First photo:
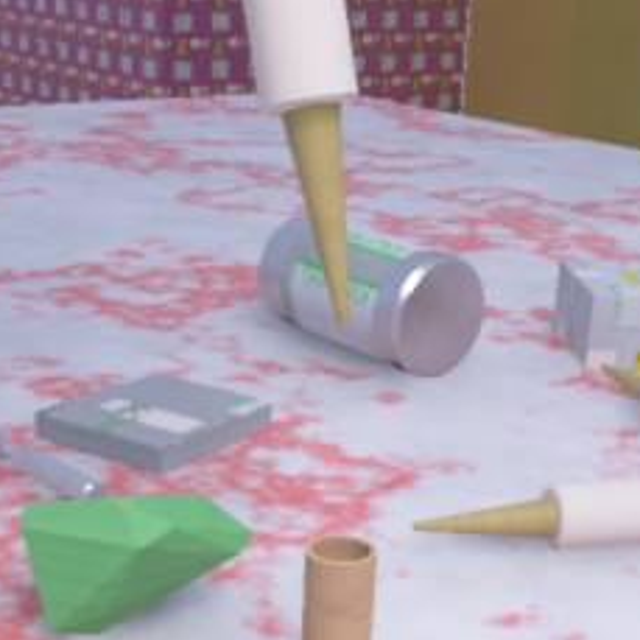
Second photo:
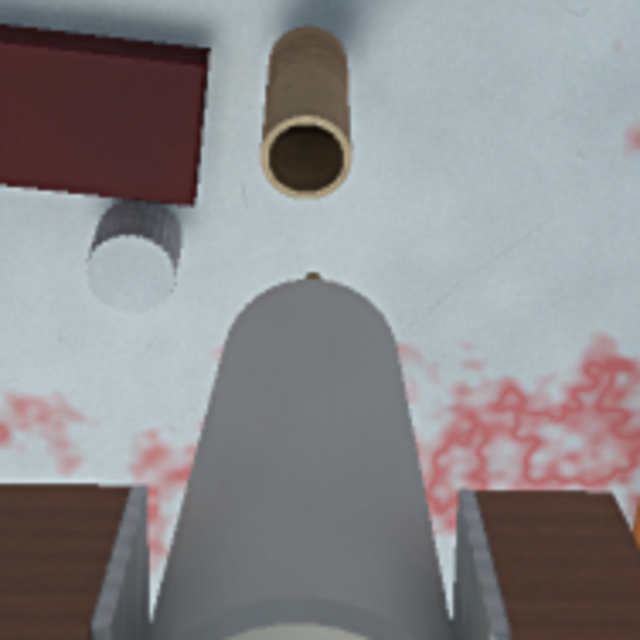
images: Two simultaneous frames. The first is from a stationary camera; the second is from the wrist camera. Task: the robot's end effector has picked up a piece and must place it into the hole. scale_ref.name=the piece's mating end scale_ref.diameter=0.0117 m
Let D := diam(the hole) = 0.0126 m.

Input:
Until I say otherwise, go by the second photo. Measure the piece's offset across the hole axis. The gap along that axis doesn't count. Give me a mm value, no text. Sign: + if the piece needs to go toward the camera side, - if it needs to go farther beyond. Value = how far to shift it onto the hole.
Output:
-3.9
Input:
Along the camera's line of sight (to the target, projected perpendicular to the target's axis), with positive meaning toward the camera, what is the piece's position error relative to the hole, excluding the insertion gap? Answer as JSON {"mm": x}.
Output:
{"mm": 3.9}
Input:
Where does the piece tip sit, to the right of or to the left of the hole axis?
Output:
Right
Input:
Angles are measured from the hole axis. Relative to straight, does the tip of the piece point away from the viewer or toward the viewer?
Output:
away
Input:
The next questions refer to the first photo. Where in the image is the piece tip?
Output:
[344, 324]
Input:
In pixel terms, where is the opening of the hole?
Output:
[341, 549]
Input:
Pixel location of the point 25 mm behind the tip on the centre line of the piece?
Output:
[323, 194]
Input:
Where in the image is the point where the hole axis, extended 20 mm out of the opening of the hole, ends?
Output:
[345, 459]
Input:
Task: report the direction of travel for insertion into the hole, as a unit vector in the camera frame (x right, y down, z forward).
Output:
[-0.04, 0.90, 0.44]
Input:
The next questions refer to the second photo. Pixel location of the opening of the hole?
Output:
[306, 158]
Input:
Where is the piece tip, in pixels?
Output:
[313, 280]
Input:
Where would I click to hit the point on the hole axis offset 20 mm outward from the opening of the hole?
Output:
[305, 214]
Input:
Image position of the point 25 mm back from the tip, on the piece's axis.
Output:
[311, 325]
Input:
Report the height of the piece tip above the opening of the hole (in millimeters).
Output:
47.0 mm
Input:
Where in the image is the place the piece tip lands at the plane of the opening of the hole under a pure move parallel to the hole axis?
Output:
[314, 137]
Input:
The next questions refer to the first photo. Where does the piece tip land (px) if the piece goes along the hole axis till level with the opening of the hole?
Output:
[333, 541]
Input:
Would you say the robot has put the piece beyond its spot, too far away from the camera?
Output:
Yes
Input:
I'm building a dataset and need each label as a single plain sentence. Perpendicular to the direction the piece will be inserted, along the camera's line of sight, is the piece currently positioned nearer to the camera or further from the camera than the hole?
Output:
It is positioned further from the camera.
